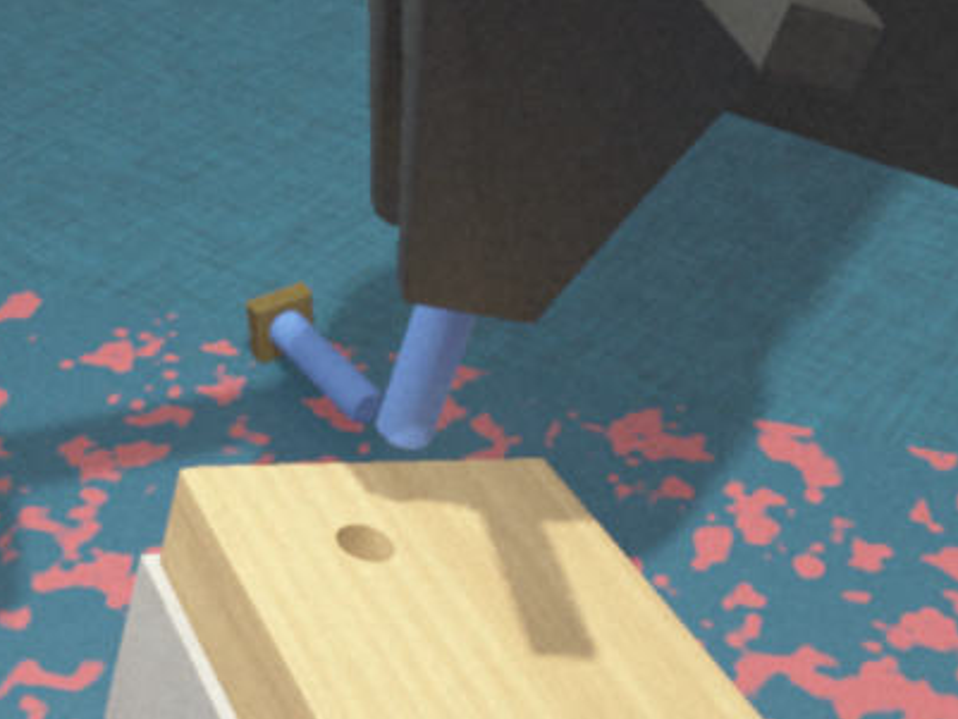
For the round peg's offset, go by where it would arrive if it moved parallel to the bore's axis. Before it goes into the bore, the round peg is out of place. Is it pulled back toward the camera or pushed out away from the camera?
Pushed out
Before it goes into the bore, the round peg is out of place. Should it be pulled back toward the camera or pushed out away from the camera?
Pulled back
